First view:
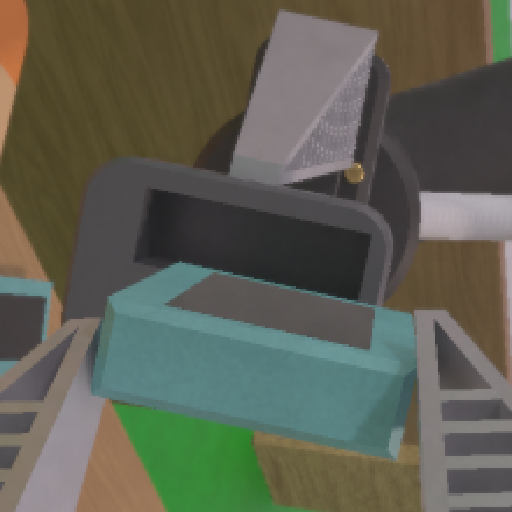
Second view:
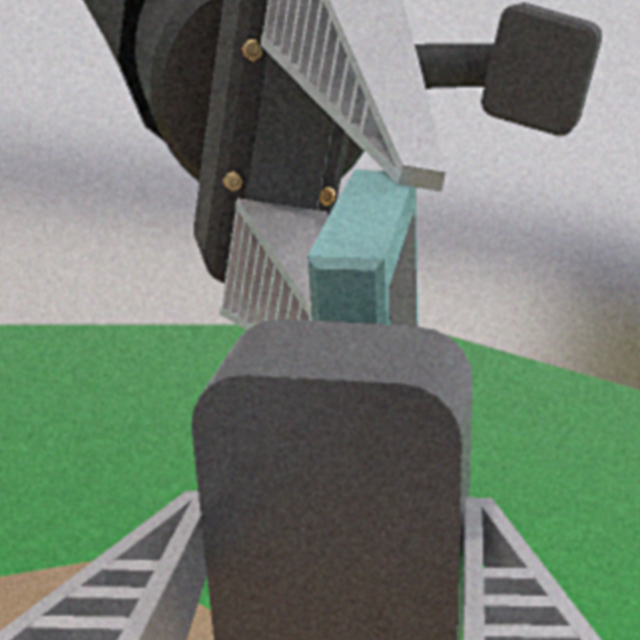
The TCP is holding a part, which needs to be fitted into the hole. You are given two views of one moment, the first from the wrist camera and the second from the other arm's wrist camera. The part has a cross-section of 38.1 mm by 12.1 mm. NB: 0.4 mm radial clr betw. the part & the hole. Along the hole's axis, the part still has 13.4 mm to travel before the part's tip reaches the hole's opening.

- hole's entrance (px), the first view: (252, 248)
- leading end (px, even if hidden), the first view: (289, 323)
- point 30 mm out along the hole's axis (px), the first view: (229, 256)
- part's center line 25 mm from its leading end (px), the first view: (276, 344)
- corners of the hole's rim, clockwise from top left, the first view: (146, 186), (371, 234), (356, 308), (132, 262)
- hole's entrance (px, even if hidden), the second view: (401, 465)
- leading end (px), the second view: (350, 373)
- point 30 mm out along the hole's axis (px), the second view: (421, 390)
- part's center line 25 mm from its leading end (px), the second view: (369, 319)
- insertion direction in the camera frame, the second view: [-0.05, 0.50, -0.86]
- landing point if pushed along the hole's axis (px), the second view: (336, 406)
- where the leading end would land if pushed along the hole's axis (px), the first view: (296, 316)

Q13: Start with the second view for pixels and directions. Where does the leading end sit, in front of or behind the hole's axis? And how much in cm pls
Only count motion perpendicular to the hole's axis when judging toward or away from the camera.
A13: in front, 0.61 cm

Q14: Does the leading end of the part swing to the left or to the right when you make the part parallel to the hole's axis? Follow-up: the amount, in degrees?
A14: left, 1°

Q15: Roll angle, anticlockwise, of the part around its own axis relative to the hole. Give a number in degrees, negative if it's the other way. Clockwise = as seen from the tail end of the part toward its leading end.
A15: -1

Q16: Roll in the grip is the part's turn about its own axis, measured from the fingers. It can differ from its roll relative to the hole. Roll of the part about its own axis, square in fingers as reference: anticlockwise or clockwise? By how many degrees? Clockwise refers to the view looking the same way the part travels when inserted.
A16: clockwise, 14°
